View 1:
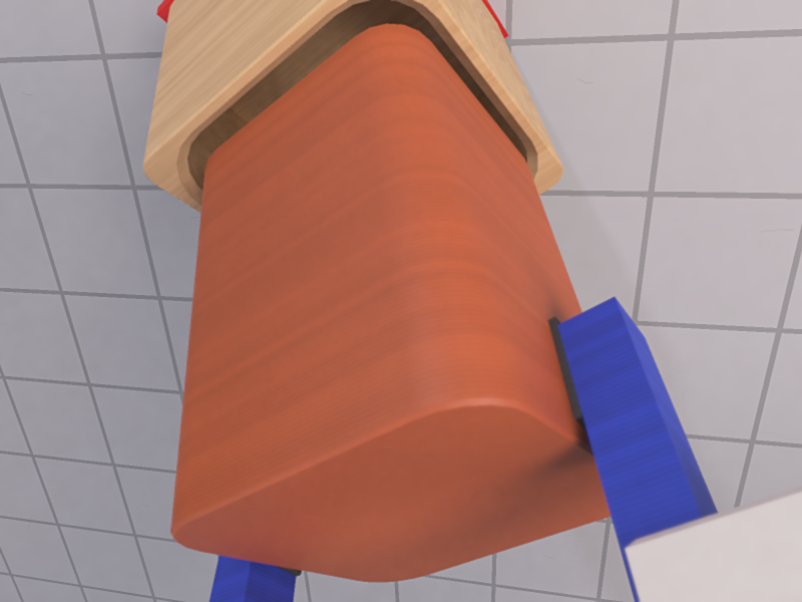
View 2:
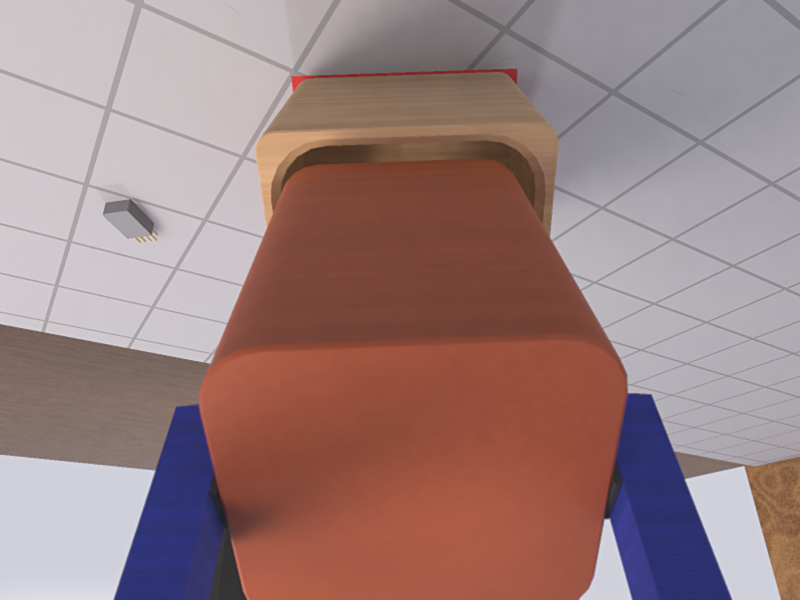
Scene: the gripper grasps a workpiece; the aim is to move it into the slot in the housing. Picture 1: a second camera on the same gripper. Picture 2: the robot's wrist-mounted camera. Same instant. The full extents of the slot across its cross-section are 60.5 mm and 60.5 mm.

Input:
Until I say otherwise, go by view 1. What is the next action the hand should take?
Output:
It's lined up and straight, so push it straight in.
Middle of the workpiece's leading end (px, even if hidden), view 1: [373, 177]
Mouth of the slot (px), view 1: [366, 174]
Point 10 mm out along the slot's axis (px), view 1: [371, 205]
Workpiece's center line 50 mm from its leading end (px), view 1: [402, 376]
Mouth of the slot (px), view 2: [409, 265]
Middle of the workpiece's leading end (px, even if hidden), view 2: [402, 270]
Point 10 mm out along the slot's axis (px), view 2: [410, 284]
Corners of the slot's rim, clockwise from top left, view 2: [272, 149], [541, 141], [523, 362], [302, 368]
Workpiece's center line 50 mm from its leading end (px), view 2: [410, 398]
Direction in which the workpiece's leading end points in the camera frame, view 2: [-0.02, -0.49, 0.87]
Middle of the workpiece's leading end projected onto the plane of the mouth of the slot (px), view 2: [402, 266]
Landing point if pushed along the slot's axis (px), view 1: [372, 169]
